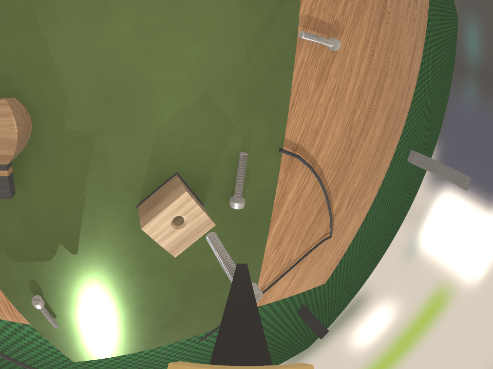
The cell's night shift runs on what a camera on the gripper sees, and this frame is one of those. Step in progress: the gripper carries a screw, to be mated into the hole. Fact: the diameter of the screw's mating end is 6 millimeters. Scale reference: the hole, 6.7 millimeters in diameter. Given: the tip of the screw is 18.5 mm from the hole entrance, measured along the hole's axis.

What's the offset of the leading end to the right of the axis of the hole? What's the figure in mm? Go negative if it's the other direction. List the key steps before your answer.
Leading end at (210, 236), hole at (179, 222)
Gap along the axis ≈ 18.5 mm
Pushed straight in, it lands at (199, 218)
Its miss has a component of 20.1 px to the right
Scale that way ≈ 1.73 px/mm
Offset = 20.1 / 1.73 = 11.6 mm
Final answer: +11.6
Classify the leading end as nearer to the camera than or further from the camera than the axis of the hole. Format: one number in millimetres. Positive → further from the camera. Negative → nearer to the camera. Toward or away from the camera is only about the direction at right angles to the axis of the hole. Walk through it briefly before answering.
Leading end at (210, 236), hole at (179, 222)
Gap along the axis ≈ 18.5 mm
Pushed straight in, it lands at (199, 218)
Its miss has a component of 6.1 px further from the camera
Scale that way ≈ 1.45 px/mm
Offset = 6.1 / 1.45 = 4.2 mm
Final answer: +4.2
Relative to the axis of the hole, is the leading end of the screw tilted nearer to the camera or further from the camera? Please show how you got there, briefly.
If it were straight, the screw would be seen about 41° from end-on
It's seen about 49° from end-on
Its tail end leans 49 - 41 = 8° further from the camera, so its leading end points nearer to the camera
Final answer: Nearer
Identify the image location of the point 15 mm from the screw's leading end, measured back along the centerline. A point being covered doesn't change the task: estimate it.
(223, 256)
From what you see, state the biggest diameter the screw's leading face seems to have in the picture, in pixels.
11
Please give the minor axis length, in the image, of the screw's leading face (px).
7
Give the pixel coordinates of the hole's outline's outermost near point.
(176, 217)
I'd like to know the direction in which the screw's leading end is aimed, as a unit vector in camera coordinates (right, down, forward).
[-0.49, -0.49, 0.72]
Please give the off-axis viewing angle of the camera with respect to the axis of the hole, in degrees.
34
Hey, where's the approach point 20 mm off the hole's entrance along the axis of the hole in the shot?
(188, 242)
